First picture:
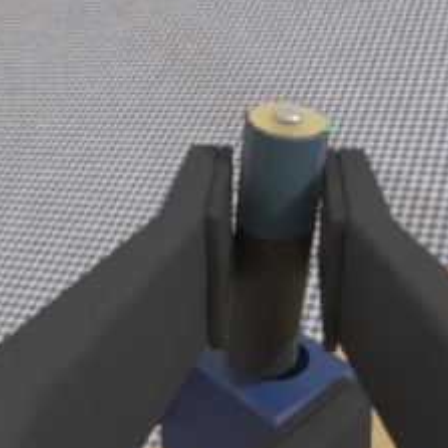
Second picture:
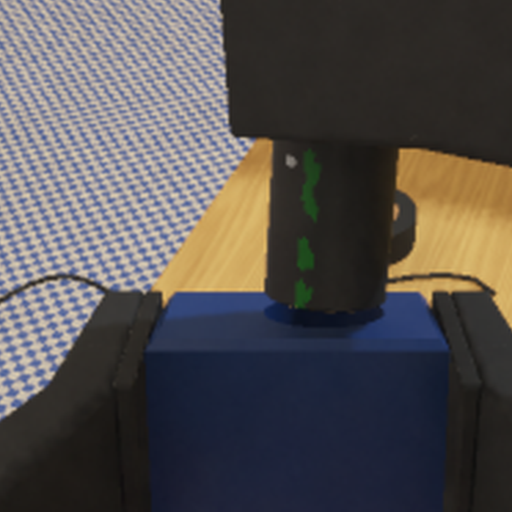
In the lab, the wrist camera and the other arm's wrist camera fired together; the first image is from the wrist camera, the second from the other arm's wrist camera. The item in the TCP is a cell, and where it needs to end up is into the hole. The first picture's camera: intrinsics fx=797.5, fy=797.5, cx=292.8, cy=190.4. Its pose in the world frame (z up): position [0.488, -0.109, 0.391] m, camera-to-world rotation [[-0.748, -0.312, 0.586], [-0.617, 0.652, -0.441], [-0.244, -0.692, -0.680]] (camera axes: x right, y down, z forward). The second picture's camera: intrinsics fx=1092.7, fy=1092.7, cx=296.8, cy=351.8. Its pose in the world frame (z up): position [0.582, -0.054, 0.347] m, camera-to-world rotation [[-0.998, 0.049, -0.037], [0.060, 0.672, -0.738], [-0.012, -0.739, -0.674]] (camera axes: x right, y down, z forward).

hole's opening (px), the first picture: (273, 356)
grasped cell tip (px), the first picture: (259, 353)
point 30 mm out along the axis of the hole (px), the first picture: (282, 224)
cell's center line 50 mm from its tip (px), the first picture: (287, 118)
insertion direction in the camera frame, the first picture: [-0.07, 0.89, 0.45]
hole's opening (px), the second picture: (323, 311)
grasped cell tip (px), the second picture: (324, 297)
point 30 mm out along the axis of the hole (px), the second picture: (325, 55)
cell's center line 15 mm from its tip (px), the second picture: (334, 169)
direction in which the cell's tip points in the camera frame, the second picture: [-0.06, 0.95, 0.29]
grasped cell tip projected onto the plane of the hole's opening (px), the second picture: (324, 320)
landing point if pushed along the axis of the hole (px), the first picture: (258, 364)

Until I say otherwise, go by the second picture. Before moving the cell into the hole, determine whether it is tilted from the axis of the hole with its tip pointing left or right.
left

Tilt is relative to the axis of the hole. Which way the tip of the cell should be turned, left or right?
It should be turned to the right.

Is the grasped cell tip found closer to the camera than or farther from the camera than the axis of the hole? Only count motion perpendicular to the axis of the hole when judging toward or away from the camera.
closer
